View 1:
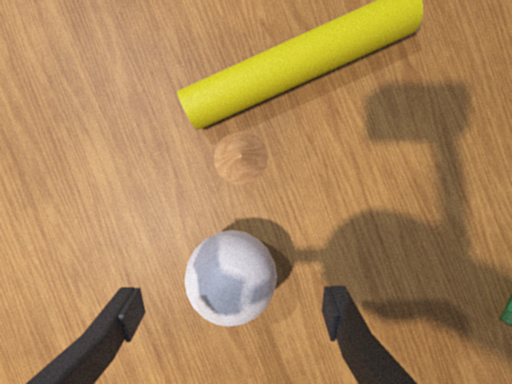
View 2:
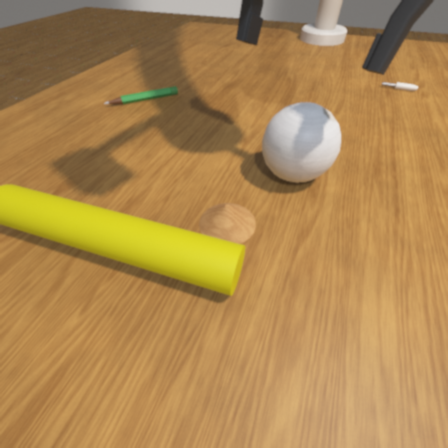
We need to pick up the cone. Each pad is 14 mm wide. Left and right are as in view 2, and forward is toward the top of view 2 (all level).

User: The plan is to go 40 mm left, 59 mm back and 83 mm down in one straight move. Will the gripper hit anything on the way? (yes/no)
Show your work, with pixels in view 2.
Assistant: Path of the gripper's tip: (301, 55) to (236, 214)
Height above the table: 96 mm to 13 mm
Nothing is in the way.
Answer: no
